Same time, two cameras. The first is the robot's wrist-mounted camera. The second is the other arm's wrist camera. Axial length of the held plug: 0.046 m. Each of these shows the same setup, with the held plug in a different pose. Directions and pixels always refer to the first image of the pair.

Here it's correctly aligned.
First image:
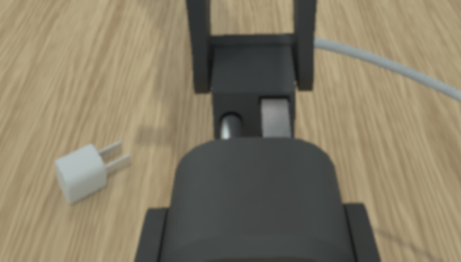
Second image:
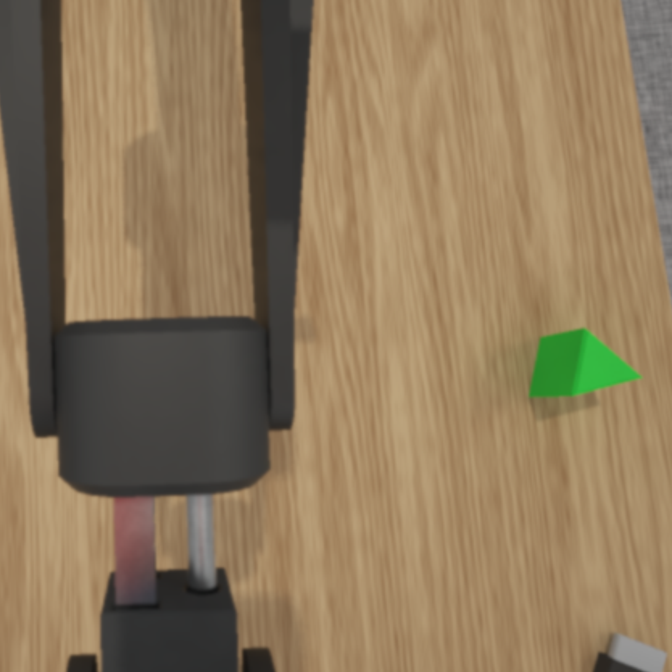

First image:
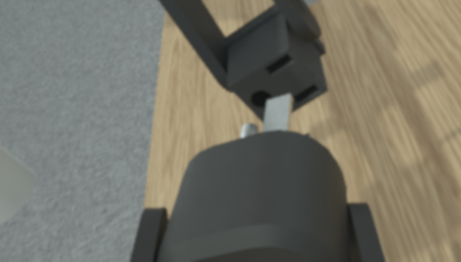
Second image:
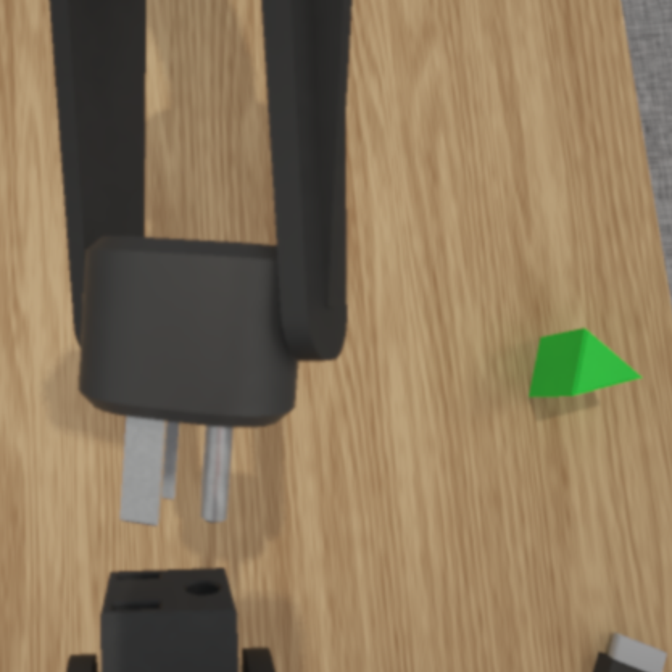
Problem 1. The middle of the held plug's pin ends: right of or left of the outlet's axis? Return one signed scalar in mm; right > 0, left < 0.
-2.4
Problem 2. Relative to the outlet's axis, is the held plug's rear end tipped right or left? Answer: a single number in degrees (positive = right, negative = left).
-8
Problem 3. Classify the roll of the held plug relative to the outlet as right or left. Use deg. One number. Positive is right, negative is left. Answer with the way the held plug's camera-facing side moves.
+13
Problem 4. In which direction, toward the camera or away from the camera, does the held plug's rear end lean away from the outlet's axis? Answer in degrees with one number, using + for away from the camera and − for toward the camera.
-2
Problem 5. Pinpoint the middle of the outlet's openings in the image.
[278, 89]

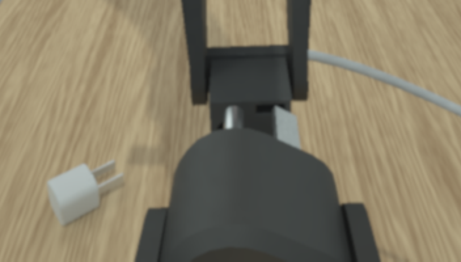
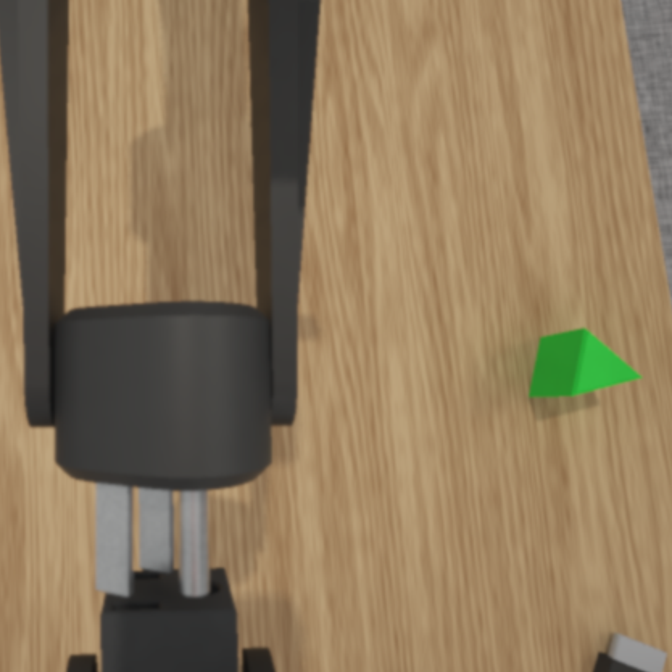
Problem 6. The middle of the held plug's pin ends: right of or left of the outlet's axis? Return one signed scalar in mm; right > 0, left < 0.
+0.9
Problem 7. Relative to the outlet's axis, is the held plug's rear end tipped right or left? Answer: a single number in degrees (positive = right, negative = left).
-1
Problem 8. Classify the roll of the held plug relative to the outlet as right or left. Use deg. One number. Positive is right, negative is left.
+31
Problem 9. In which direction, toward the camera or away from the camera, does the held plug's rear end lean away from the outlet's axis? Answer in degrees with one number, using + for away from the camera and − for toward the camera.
+2
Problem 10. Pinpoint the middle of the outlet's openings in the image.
[251, 130]

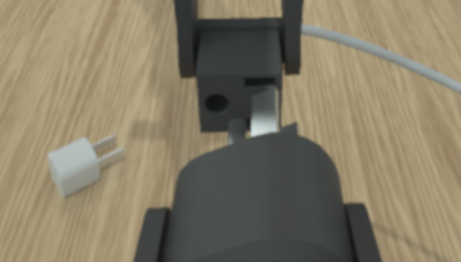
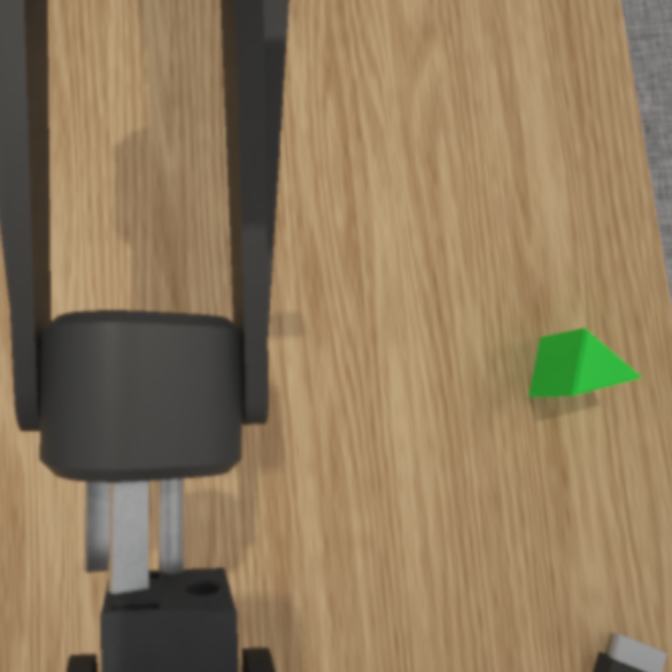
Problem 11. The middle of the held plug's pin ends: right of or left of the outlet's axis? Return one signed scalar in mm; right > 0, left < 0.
+4.6
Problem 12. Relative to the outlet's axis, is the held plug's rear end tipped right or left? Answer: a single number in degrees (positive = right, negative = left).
-2
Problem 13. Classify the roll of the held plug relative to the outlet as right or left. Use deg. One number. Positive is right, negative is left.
-26
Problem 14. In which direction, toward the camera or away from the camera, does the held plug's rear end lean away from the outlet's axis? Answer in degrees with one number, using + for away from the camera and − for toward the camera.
+4
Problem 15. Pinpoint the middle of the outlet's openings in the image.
[239, 103]
